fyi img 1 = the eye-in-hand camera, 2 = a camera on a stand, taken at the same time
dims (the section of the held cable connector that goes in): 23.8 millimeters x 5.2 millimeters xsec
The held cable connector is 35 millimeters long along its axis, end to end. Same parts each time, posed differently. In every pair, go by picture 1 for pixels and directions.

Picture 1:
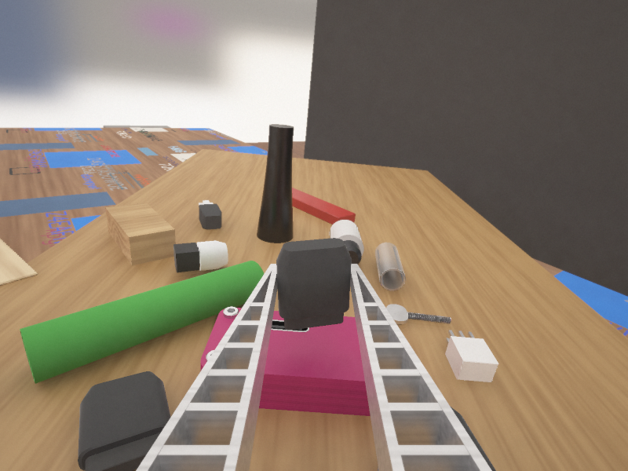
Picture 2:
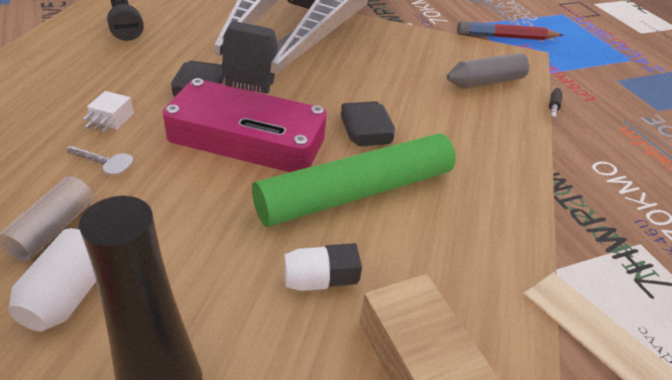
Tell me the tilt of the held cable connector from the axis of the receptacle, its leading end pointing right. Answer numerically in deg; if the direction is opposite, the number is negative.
+5.5
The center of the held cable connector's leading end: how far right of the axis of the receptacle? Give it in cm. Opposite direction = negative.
+1.40
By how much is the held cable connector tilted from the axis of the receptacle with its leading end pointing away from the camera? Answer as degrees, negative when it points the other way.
+0.3
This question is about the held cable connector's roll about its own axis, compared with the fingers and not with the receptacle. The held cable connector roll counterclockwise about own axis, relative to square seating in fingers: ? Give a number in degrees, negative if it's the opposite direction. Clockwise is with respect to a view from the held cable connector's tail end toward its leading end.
+11.8
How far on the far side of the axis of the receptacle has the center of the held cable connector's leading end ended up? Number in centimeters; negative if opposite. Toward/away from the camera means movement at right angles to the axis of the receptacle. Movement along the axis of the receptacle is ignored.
-1.34
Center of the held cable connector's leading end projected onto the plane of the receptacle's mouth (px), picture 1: (311, 348)
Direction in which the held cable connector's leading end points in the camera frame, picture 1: [0.00, 0.92, 0.40]

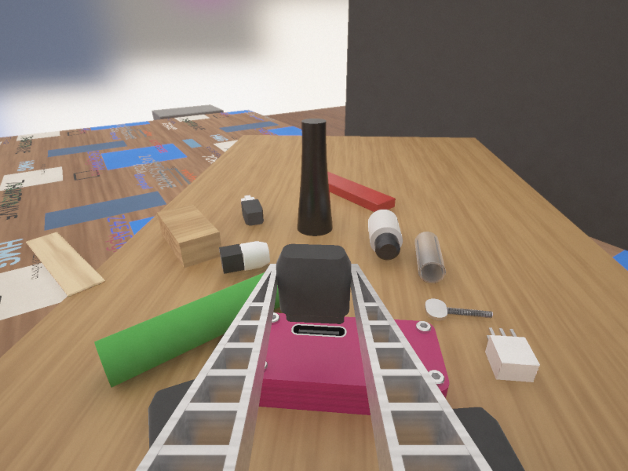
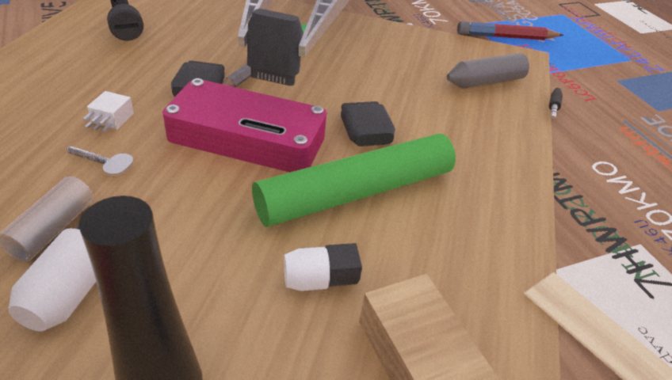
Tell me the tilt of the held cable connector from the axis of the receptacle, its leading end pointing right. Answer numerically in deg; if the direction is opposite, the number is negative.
+0.7
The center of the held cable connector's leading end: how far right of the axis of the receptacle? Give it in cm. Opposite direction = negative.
-0.16
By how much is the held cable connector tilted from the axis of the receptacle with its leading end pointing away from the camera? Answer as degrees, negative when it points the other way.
+6.4
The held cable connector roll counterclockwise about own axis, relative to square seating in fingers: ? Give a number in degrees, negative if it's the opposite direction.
-4.7
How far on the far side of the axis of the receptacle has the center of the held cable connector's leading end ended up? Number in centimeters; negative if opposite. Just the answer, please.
-1.45
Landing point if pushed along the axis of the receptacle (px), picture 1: (315, 353)
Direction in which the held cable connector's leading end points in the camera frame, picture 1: [0.02, 0.82, 0.57]

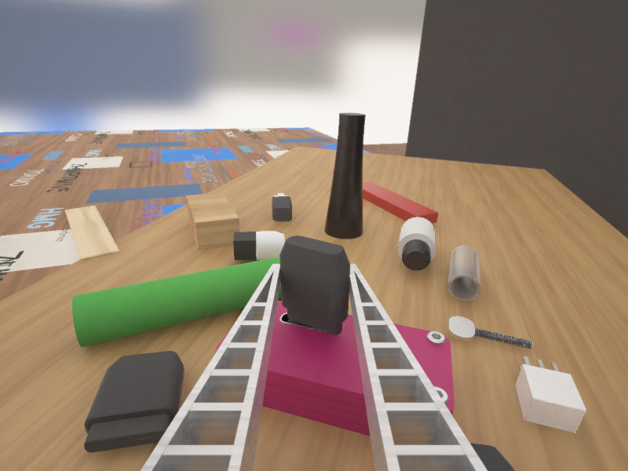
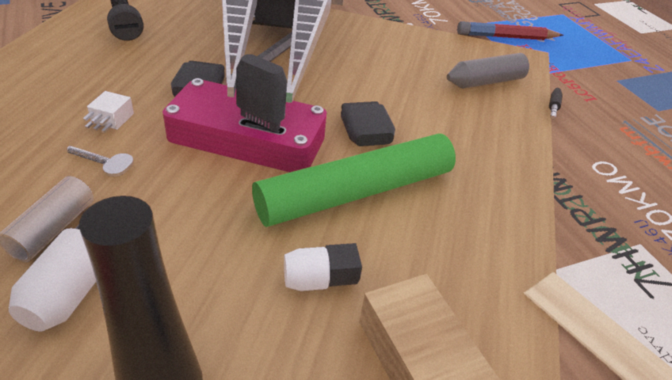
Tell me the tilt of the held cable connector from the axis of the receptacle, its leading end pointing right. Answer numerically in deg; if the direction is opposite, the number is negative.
+2.1
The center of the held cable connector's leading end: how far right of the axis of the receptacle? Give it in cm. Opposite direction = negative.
+0.14
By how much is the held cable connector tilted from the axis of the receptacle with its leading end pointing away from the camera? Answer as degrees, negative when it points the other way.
-0.5
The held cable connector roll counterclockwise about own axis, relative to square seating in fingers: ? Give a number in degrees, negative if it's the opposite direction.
-30.4
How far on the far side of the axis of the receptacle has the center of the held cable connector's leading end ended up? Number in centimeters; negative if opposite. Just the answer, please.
-0.23
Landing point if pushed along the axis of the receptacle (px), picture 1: (313, 326)
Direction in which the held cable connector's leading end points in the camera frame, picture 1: [0.00, 0.92, 0.40]

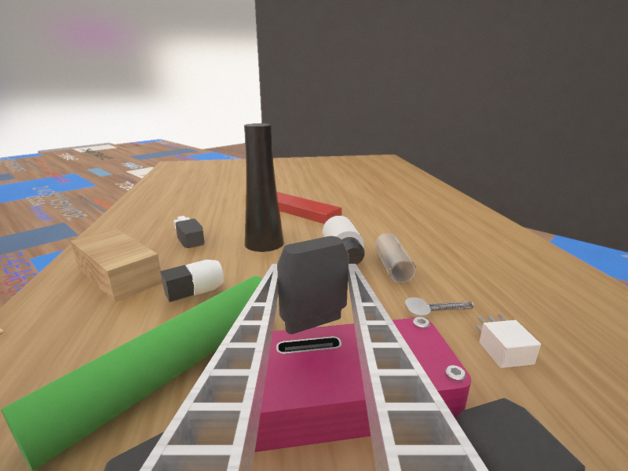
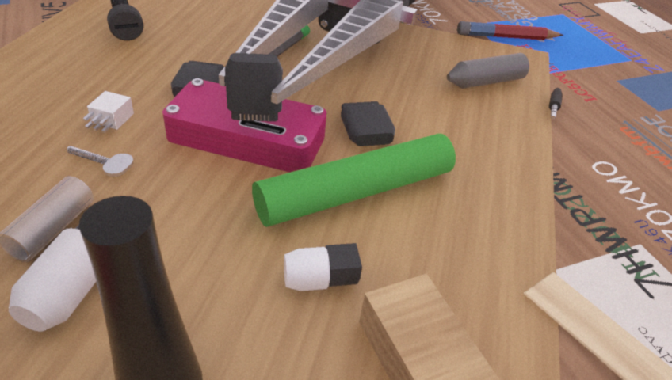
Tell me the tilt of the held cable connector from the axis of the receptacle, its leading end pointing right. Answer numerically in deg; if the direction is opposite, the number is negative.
0.0
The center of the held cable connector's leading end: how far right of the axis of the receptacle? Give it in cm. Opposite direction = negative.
+0.19
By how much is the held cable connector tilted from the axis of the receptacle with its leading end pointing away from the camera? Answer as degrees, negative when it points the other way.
0.0
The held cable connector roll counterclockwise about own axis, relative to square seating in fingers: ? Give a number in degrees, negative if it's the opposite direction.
+27.0
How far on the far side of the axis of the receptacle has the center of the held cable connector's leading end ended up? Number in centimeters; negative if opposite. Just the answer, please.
+0.42
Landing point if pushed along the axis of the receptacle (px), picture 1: (313, 337)
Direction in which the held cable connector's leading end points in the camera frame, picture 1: [0.00, 0.92, 0.40]
